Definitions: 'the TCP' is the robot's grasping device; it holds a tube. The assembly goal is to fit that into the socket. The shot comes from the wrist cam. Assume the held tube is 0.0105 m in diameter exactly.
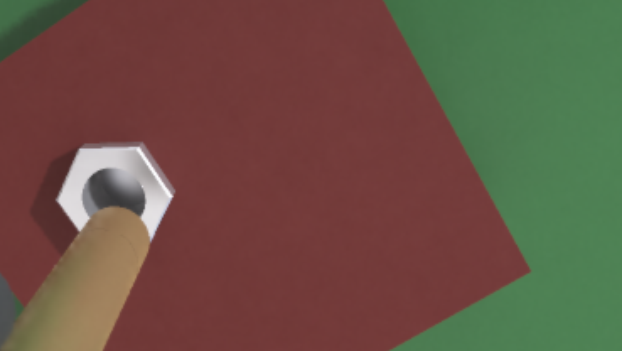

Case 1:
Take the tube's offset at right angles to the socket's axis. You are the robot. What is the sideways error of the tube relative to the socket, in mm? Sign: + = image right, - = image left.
+5 mm
